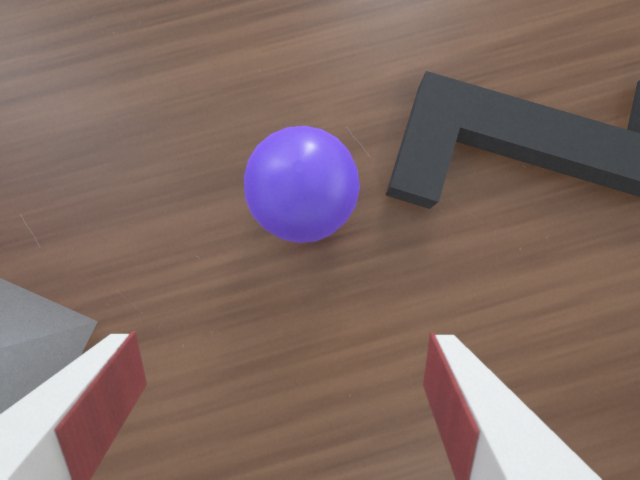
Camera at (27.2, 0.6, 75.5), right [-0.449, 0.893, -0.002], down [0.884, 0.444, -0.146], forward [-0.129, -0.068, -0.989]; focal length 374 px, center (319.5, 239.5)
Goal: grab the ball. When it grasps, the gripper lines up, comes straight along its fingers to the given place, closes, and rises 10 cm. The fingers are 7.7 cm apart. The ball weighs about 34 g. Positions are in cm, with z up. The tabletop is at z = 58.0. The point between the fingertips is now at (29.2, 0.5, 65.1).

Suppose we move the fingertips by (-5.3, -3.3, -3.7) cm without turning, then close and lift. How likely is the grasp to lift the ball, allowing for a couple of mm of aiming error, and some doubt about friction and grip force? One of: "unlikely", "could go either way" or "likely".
likely

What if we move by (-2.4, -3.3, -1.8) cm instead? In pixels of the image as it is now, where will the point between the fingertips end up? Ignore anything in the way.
(234, 236)

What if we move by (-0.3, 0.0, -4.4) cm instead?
(299, 331)
